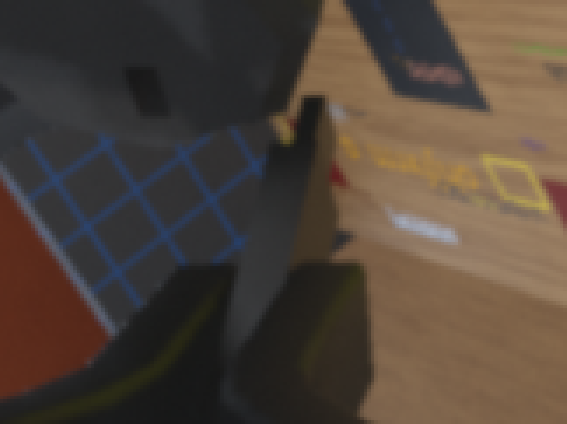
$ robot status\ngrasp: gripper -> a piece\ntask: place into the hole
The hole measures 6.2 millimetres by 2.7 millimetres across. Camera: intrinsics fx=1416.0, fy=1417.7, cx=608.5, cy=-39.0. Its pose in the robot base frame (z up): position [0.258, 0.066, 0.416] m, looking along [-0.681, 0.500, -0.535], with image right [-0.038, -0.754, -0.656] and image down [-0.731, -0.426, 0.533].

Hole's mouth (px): [147, 92]
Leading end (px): [320, 115]
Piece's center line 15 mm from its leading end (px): [286, 262]
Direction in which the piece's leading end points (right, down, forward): [0.02, -0.65, 0.76]

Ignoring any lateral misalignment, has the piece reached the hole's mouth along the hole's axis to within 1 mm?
Yes
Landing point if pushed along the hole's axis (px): [321, 113]

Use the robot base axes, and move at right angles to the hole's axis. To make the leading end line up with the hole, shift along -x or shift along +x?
+x

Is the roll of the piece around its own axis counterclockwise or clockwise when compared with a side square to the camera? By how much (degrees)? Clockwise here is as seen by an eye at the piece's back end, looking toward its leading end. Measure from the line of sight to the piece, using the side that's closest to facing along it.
Counterclockwise, 20°

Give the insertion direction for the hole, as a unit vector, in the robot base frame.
[0.00, 0.65, -0.76]

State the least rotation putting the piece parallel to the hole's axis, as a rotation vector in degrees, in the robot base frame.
[0, -2, -1]

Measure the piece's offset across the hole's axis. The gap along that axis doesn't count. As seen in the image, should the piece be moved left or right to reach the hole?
Left

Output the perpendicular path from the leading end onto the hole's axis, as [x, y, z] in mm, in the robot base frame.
[2.9, 10.7, 9.0]

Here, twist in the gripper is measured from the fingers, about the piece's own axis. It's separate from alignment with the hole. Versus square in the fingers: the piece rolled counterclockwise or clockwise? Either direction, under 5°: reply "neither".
neither

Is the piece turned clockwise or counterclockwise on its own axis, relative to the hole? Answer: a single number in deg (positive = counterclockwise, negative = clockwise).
2
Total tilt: 2°
